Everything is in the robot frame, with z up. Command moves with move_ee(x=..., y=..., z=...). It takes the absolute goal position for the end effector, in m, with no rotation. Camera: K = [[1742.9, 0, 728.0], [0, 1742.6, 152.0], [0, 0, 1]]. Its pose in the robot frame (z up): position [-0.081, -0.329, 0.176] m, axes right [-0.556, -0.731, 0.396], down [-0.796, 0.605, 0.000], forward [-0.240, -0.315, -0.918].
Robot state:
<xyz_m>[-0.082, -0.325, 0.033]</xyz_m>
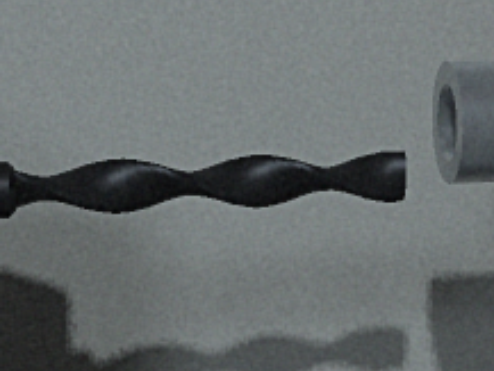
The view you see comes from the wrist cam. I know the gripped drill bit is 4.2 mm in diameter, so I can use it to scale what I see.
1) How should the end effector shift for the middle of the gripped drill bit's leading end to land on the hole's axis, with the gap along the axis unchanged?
move_ee(x=-0.079, y=-0.327, z=0.038)
